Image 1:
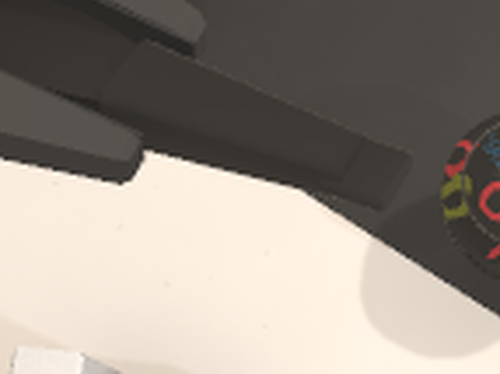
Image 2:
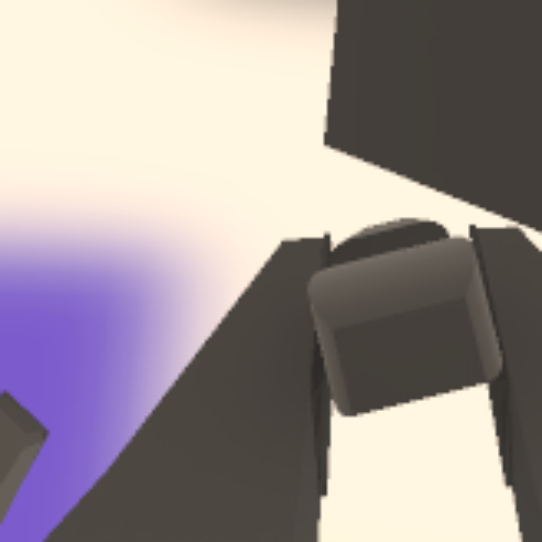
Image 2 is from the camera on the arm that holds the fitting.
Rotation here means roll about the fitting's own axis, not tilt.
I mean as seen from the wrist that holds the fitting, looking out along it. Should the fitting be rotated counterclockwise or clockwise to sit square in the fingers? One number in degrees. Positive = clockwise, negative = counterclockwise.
+10.5
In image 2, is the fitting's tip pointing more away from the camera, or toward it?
Away
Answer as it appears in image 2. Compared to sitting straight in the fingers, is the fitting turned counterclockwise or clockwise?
Counterclockwise
